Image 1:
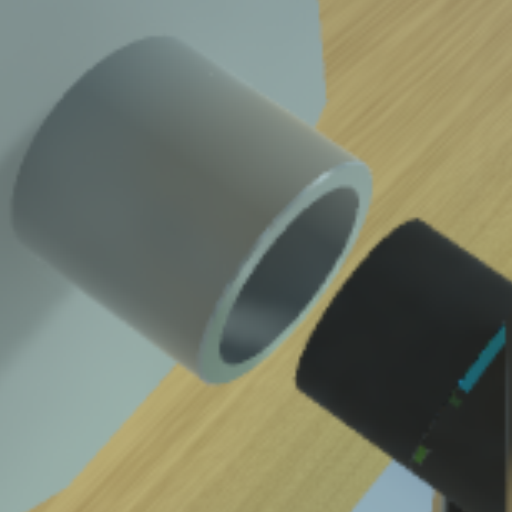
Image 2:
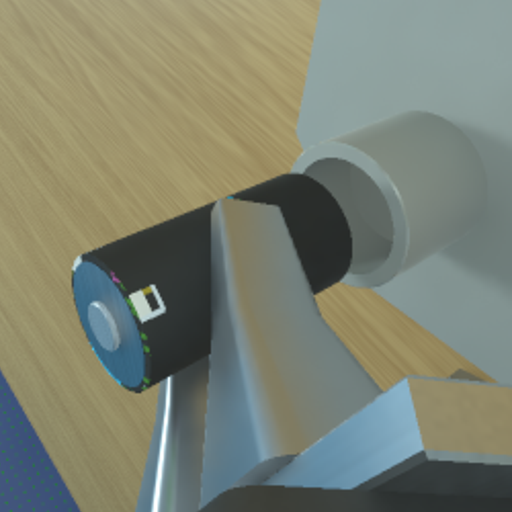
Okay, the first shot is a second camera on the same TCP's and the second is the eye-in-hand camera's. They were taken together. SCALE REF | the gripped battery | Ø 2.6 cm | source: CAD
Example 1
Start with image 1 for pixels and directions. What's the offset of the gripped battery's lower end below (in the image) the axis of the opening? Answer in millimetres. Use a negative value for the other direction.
-2.1
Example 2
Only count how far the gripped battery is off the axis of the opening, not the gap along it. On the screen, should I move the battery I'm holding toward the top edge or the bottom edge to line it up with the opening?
bottom
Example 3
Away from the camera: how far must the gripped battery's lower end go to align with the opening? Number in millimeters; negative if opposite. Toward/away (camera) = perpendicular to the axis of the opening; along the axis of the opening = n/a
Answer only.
0.5
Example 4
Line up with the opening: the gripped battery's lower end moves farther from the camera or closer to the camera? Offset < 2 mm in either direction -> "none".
none
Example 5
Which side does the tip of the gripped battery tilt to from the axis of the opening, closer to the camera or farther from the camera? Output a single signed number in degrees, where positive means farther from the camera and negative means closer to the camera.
0
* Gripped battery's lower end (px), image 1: (359, 303)
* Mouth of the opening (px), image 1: (292, 276)
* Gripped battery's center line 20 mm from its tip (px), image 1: (490, 396)
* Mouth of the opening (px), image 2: (341, 217)
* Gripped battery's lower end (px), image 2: (305, 229)
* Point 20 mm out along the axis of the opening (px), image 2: (276, 248)
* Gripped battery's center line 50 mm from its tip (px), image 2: (106, 324)
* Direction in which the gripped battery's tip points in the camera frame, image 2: [0.79, -0.31, 0.52]
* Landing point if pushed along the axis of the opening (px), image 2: (334, 216)
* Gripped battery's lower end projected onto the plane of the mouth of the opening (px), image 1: (301, 262)
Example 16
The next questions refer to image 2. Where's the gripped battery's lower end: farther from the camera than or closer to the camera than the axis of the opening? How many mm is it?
Farther, 2.0 mm
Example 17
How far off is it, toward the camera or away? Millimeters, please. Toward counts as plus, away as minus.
-2.0 mm
